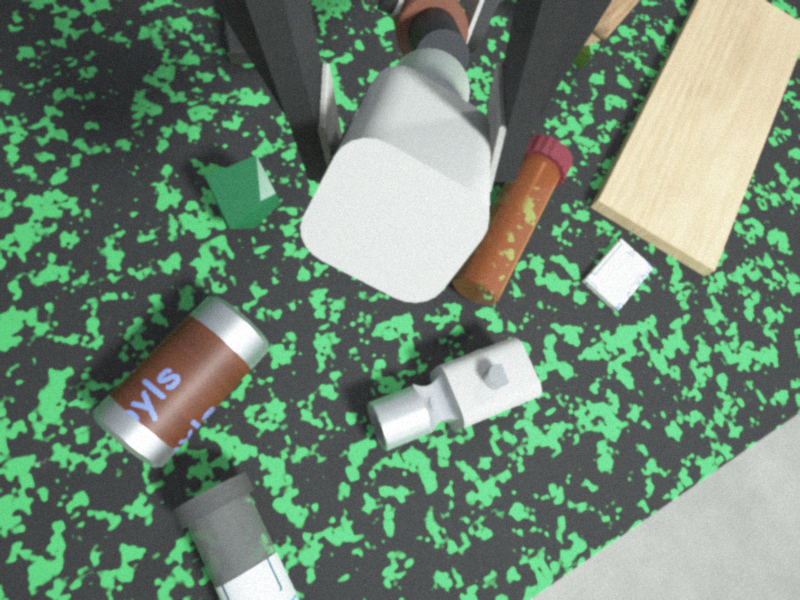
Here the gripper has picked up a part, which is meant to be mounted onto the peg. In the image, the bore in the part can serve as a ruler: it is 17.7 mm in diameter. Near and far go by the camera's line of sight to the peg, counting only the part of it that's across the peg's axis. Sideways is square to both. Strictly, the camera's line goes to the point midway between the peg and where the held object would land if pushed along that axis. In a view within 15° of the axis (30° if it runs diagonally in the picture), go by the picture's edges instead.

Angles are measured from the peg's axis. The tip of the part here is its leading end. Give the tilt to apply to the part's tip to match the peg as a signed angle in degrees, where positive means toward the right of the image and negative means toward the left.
-9.9°

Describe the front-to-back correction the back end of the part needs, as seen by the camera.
Leaning away from the camera

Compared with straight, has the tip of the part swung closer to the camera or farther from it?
farther

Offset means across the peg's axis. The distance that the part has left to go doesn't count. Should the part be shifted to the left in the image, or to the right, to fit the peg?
It should be shifted to the right.

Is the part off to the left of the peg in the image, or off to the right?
It's off to the left.

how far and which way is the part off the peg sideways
6.3 mm left
